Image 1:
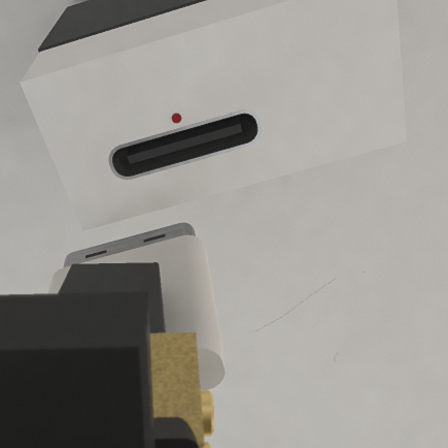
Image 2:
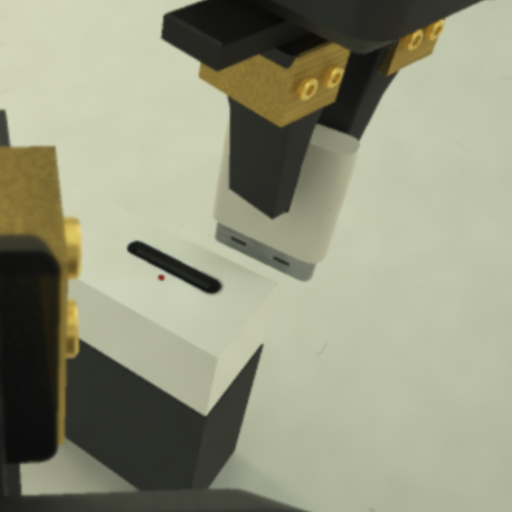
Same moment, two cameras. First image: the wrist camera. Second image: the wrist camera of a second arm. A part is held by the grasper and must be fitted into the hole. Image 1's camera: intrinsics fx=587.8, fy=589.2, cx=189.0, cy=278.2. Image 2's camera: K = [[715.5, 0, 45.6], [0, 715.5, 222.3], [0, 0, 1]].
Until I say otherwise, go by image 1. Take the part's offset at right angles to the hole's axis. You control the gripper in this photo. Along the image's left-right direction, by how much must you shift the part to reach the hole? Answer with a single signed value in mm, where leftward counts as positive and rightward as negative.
-13 mm
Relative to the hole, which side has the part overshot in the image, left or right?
Left
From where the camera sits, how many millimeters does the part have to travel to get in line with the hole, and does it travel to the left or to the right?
13 mm, to the right
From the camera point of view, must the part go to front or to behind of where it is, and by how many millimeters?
To front, 24 mm
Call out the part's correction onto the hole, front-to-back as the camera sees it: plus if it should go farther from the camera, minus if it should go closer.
-24 mm
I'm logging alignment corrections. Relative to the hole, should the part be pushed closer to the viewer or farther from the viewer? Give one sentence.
It should be pushed closer to the viewer.
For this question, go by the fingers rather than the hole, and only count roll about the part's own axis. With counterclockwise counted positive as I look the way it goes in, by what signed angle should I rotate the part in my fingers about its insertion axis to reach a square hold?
-15°
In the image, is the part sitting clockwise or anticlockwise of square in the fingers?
anticlockwise
